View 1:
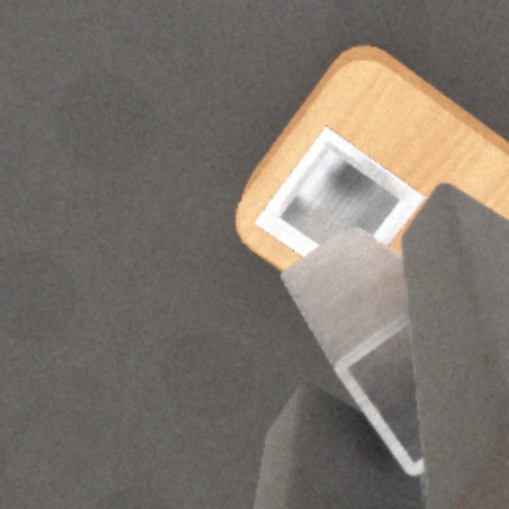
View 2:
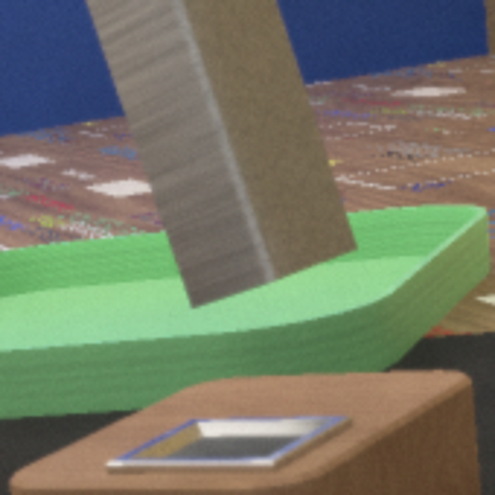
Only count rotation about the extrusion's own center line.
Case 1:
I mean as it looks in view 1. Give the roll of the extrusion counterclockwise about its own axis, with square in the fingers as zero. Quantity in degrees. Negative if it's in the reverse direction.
-23.7
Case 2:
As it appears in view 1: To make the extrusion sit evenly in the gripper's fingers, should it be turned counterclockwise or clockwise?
counterclockwise
